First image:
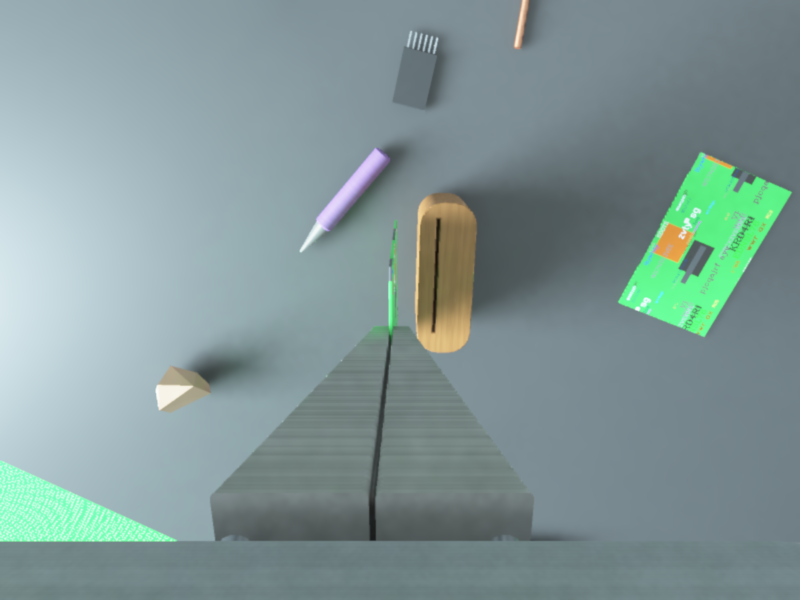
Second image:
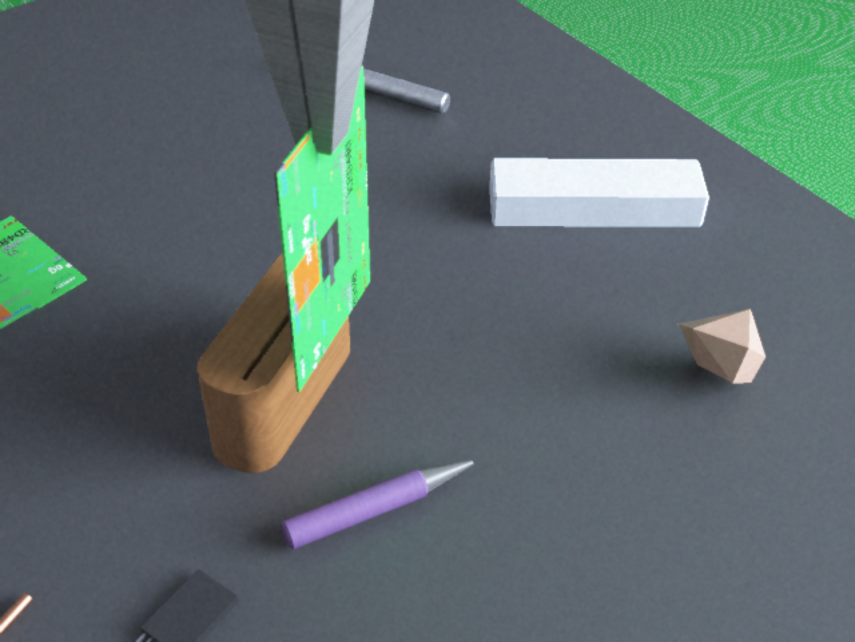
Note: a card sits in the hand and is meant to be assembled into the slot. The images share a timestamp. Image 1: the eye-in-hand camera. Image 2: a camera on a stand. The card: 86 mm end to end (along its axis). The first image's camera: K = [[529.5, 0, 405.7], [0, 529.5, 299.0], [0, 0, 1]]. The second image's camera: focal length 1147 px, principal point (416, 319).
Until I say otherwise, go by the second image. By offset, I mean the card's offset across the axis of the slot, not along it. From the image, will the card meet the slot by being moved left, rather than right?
Yes

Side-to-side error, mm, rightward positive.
16.0 mm

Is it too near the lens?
Yes
